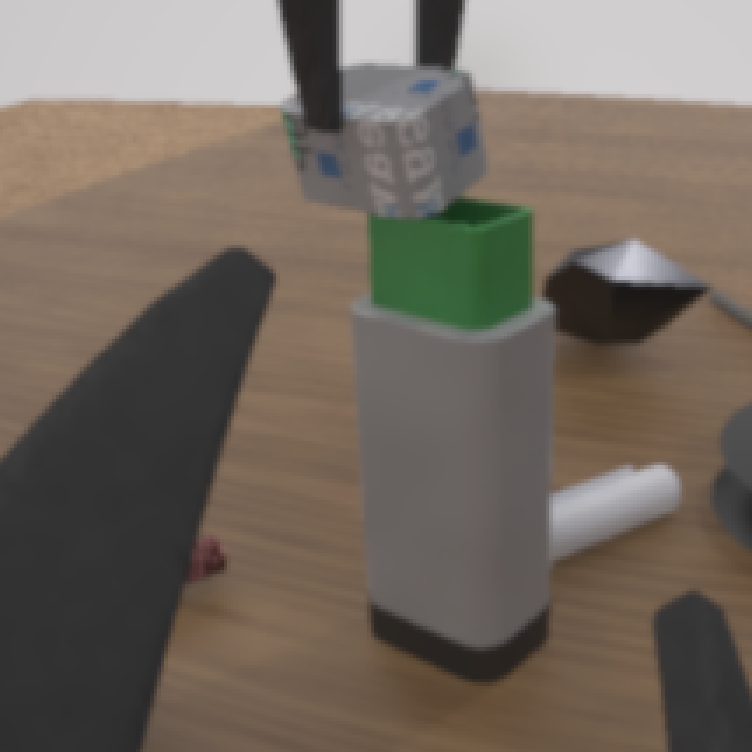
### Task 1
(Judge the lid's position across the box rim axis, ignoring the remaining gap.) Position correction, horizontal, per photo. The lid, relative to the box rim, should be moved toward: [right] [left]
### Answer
Right

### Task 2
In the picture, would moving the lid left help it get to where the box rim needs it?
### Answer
No

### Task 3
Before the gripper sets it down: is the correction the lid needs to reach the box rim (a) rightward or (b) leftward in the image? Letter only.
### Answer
a

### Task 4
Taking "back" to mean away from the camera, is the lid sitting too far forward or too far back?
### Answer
too far back

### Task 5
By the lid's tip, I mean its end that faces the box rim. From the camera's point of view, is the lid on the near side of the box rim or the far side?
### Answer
The far side.

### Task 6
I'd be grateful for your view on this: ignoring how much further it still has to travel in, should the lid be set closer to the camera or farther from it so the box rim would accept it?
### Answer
closer

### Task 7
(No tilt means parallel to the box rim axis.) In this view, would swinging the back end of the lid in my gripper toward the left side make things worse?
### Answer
Yes

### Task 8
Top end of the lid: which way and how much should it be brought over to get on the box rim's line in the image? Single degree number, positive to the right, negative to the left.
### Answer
10°

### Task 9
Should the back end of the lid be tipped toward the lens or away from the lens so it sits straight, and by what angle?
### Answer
Away from the lens, 12°
